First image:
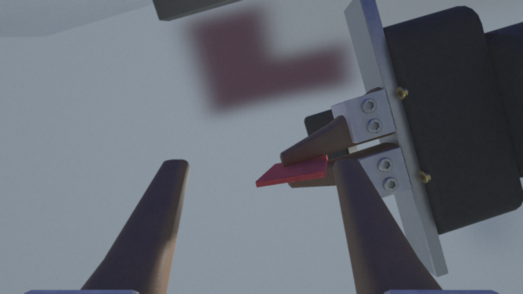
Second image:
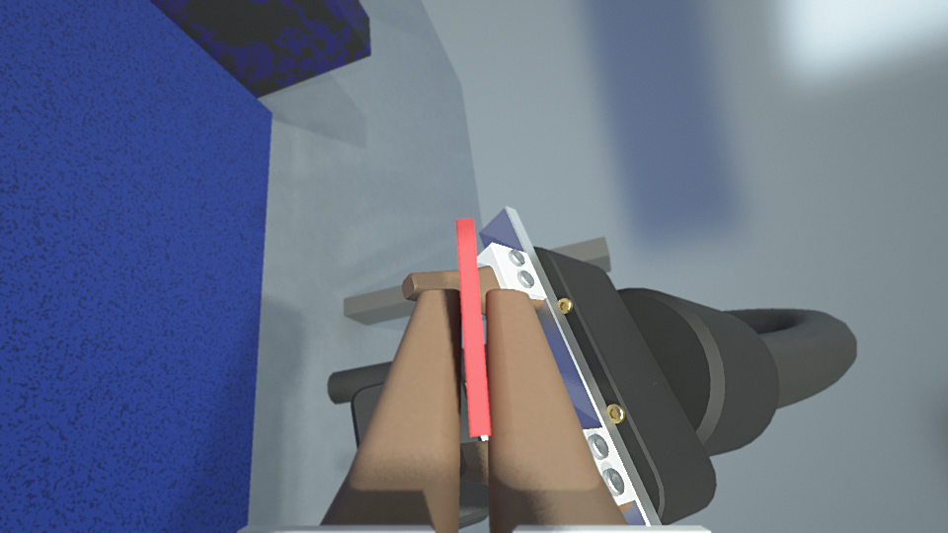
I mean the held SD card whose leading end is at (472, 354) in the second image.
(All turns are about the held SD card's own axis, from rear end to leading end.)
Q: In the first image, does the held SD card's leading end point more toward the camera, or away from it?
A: Toward
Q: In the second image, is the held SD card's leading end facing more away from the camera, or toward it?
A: Away
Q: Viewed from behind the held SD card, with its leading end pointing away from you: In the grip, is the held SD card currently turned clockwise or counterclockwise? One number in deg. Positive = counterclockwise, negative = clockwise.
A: 4
